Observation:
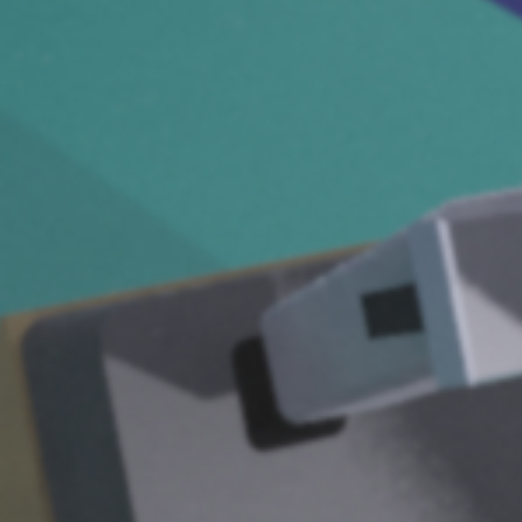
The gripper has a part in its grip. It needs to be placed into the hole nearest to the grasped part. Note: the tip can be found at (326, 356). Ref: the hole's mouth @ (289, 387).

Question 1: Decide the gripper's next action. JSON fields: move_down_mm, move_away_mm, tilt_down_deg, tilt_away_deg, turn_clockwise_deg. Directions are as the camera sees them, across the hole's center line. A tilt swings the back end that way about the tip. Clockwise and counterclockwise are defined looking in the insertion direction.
{"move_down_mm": 5.7, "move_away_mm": 1.3, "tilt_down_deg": 6, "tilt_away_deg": 13, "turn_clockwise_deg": -2}
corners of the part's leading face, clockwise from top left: (259, 311), (367, 292), (393, 402), (284, 423)
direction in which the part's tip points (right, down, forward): [-0.07, 0.17, 0.98]
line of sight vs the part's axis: 19°
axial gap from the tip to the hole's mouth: 16.7 mm
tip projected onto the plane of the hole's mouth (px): (282, 359)
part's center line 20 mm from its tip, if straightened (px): (386, 353)
